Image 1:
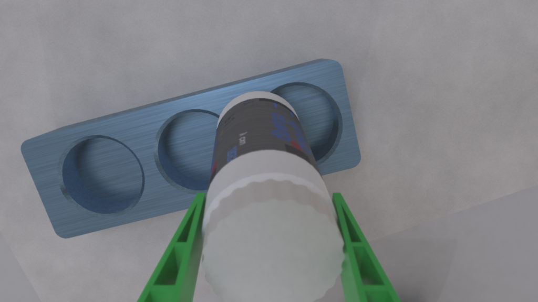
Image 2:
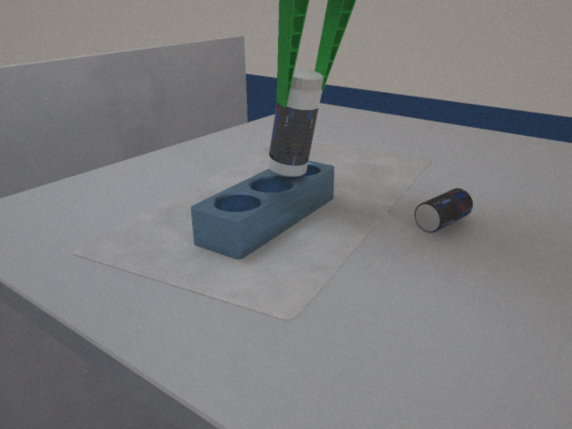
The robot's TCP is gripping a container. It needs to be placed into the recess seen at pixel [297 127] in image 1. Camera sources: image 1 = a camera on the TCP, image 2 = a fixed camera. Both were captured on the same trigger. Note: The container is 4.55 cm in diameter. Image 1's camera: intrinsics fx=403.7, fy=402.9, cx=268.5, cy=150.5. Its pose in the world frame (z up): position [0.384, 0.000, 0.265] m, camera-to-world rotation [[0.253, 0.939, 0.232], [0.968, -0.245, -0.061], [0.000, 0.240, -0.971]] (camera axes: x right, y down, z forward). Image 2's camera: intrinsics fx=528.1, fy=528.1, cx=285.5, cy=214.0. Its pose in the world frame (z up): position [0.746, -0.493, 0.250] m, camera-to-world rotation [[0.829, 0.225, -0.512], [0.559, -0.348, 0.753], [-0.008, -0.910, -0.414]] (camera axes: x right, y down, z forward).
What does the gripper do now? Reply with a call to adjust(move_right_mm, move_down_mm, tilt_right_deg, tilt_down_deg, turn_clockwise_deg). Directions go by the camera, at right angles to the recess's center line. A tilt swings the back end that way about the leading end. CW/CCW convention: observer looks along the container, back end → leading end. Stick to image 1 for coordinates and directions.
adjust(22.0, -0.5, -4, -10, 0)
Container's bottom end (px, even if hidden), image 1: (258,130)
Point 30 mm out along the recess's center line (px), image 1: (301,138)
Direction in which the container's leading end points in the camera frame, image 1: [-0.07, -0.40, 0.91]
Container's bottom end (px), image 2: (286,168)
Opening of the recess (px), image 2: (300,168)
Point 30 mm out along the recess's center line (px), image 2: (300,144)
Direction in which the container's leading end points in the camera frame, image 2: [-0.16, 0.86, 0.49]
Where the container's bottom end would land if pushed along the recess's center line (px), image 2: (286,173)
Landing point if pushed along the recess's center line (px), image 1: (258,128)
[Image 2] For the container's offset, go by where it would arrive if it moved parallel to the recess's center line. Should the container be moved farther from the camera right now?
Yes
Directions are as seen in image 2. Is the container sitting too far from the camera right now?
No
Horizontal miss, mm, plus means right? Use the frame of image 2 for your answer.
-16.0 mm
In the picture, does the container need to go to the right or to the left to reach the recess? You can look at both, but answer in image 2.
It needs to go to the right.
